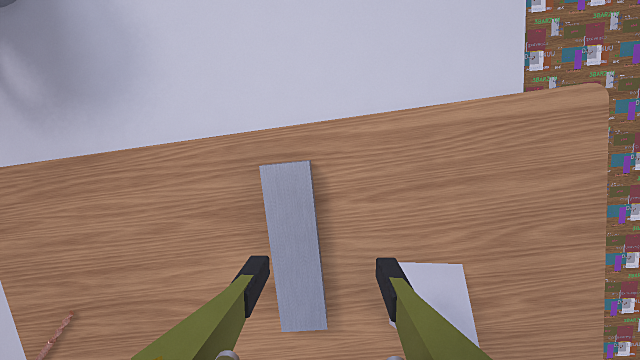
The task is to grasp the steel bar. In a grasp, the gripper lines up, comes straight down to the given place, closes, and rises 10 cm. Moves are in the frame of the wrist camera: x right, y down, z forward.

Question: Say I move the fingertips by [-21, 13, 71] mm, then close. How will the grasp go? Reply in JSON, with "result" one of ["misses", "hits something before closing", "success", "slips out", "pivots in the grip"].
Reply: {"result": "misses"}

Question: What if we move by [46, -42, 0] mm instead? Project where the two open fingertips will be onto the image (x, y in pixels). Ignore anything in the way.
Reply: [363, 181] and [470, 181]

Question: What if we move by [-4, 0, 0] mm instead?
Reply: [262, 265] and [367, 267]
